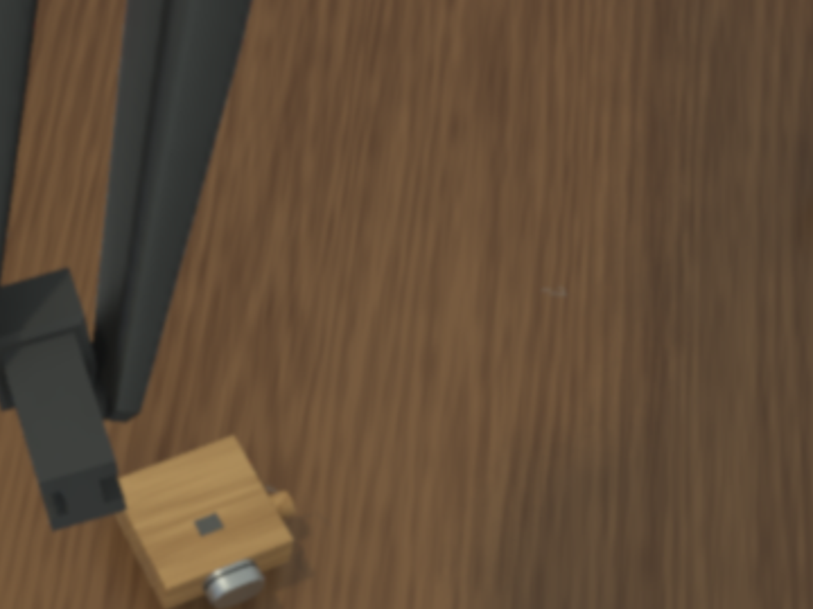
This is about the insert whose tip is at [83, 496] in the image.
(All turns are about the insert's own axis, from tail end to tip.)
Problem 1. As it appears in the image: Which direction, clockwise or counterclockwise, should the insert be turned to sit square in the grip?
Clockwise
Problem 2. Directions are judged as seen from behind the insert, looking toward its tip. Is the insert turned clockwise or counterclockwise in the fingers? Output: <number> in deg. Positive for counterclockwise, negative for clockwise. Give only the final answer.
-29
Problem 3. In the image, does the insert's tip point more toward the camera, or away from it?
Toward
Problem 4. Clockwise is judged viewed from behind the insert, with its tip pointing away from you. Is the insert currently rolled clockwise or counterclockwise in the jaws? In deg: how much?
29 degrees clockwise
